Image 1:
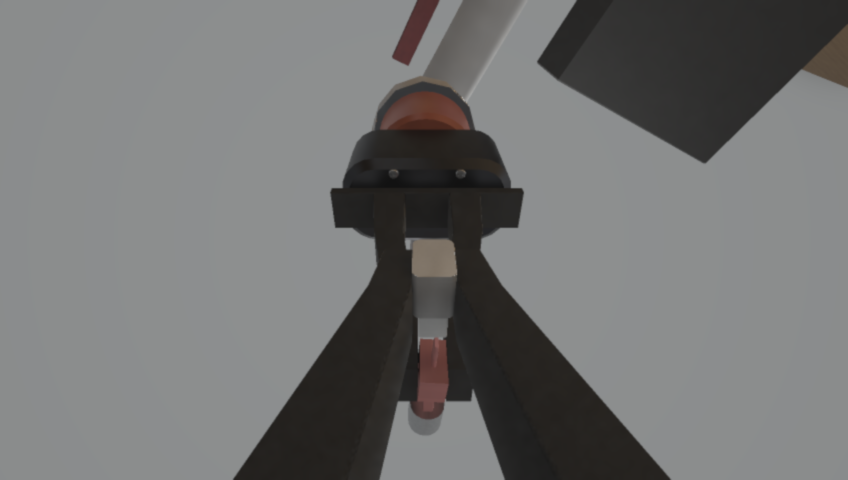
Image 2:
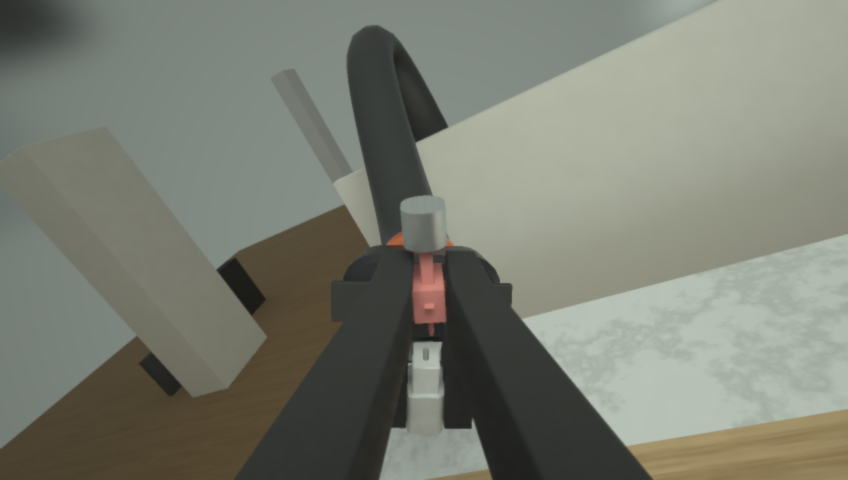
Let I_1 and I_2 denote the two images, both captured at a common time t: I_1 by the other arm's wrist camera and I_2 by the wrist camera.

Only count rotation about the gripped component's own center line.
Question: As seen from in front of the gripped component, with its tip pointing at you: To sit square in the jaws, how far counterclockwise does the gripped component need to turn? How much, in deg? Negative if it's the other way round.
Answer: 0
